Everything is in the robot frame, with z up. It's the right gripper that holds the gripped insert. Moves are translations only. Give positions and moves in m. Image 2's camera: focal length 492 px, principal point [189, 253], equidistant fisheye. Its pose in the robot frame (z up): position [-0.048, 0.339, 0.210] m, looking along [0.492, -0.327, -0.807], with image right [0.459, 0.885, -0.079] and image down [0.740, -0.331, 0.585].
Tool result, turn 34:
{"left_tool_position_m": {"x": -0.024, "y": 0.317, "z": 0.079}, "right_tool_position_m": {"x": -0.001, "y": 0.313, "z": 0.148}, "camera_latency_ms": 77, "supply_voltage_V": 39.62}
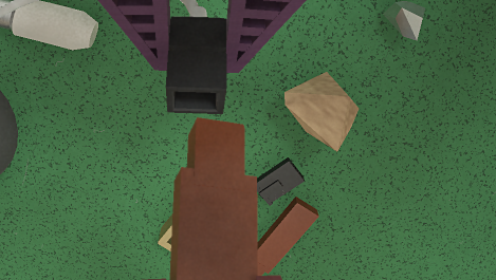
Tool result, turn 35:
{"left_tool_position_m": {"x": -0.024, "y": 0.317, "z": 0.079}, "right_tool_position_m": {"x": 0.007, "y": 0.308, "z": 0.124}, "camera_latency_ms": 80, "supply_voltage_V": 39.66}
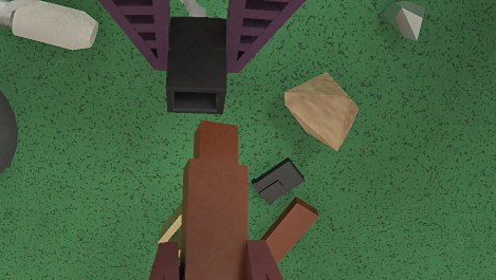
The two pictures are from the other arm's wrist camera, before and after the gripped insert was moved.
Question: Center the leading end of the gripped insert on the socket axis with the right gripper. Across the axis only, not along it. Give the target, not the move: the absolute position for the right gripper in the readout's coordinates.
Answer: {"x": 0.004, "y": 0.304, "z": 0.125}

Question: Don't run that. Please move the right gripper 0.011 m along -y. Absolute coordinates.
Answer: {"x": 0.007, "y": 0.297, "z": 0.124}

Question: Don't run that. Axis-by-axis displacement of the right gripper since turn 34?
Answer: {"x": 0.008, "y": -0.005, "z": -0.024}

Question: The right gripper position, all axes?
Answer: {"x": 0.007, "y": 0.308, "z": 0.124}
